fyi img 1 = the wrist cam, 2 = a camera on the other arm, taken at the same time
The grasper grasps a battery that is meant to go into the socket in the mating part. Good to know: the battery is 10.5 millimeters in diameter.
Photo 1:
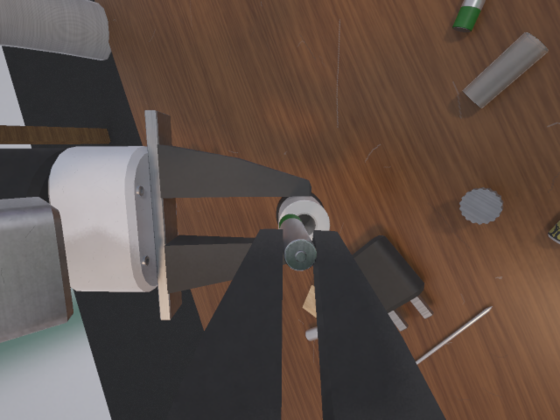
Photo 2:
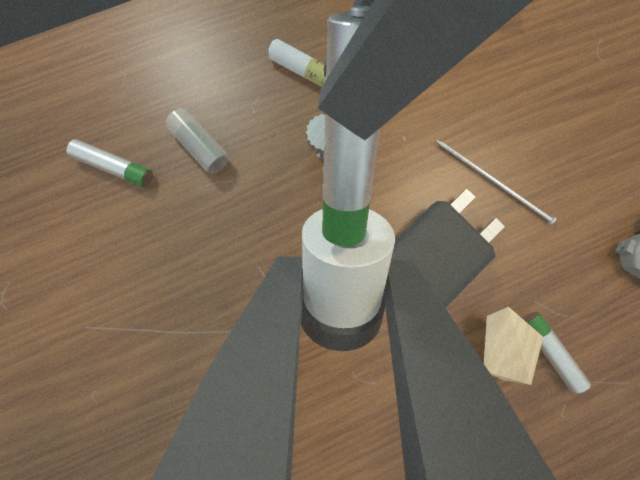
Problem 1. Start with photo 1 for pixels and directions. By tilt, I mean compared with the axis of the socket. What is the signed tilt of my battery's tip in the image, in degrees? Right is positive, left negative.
-2°
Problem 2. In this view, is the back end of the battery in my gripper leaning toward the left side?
No
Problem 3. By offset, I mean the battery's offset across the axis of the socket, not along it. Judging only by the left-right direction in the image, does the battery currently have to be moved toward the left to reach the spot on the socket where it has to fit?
No
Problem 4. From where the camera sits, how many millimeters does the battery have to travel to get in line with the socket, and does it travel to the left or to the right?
6.9 mm, to the right
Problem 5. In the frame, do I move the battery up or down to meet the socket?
down
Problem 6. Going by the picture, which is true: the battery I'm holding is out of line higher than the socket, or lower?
higher
